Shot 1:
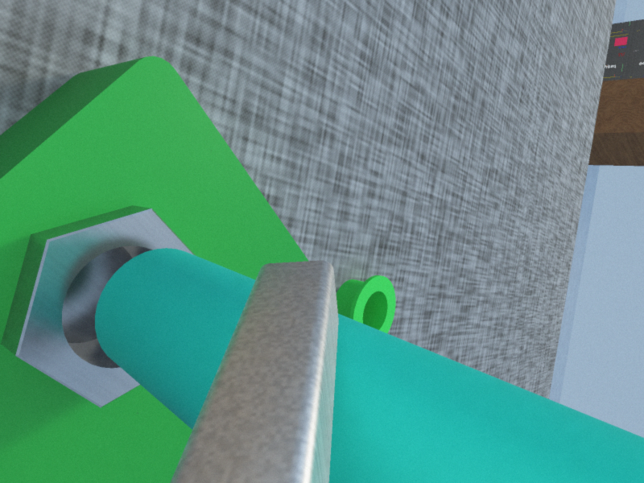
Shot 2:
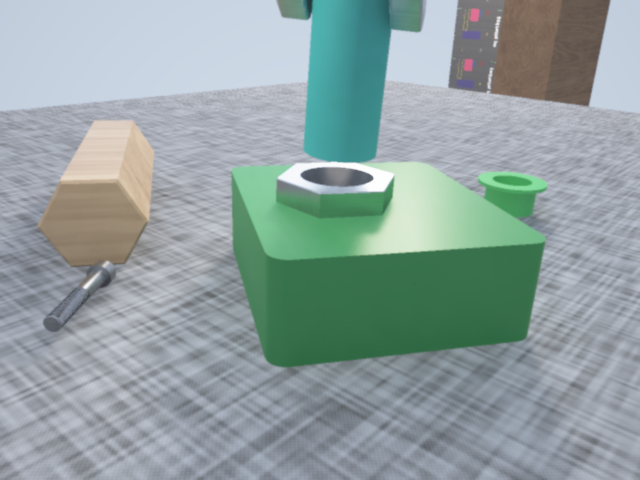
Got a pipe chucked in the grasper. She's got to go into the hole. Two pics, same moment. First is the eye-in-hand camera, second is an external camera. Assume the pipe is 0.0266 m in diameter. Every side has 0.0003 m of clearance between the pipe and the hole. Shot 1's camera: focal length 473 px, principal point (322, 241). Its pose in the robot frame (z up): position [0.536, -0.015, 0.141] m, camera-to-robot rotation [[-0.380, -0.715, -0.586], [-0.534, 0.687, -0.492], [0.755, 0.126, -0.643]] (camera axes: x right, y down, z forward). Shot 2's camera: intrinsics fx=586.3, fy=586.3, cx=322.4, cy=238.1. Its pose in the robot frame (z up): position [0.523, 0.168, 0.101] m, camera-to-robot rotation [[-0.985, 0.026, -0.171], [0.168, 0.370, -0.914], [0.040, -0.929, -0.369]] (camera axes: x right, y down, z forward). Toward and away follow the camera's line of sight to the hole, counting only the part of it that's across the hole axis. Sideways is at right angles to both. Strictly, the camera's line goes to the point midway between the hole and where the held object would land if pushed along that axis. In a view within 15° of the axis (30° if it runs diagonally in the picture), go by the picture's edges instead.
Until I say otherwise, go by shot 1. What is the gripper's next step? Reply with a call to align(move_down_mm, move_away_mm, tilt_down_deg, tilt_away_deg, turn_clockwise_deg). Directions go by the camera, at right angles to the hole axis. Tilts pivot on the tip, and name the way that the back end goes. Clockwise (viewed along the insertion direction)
align(2.1, -1.9, -5, 0, 0)

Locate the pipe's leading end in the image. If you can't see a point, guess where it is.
(159, 309)

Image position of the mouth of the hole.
(127, 306)

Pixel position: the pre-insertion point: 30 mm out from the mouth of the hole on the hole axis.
(210, 343)

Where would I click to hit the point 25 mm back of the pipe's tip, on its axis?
(229, 351)

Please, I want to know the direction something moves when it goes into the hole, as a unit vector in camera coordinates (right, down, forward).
[-0.76, -0.13, 0.64]

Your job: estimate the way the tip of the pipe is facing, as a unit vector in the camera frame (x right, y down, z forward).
[-0.72, -0.20, 0.67]

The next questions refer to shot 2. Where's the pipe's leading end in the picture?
(339, 151)

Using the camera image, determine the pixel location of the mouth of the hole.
(337, 176)

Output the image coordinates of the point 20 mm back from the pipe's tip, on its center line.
(344, 95)

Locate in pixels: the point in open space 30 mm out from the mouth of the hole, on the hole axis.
(341, 91)

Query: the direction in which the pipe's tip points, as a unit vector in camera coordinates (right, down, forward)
[-0.08, 0.90, 0.44]

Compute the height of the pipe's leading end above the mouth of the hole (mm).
8.5

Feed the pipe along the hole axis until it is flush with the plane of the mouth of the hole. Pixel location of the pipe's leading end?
(338, 174)

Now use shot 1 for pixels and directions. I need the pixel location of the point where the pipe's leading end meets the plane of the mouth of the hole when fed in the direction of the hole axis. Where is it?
(139, 301)
